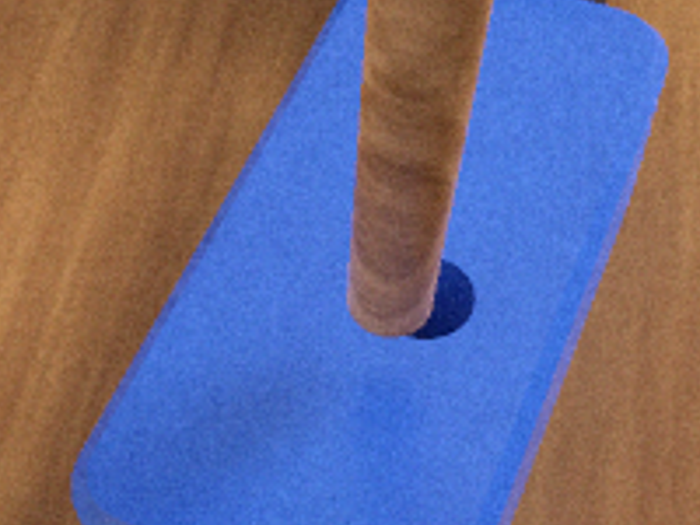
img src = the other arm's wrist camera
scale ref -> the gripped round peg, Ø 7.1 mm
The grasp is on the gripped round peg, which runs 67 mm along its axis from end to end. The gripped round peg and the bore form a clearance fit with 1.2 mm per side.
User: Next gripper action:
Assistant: Tilt the gripped round peg's tail end 3° left and 6° to the far side, pivoting on its leading end. Move the gripped round peg 3 mm right and 7 mm to the far side. Then slide it straight in.
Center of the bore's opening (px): (424, 296)
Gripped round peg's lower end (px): (389, 299)
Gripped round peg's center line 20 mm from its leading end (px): (409, 152)
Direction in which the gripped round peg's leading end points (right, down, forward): [-0.06, 0.37, 0.93]
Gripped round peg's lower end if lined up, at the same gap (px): (428, 235)
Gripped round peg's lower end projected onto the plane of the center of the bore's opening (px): (388, 358)
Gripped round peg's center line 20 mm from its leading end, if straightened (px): (394, 127)
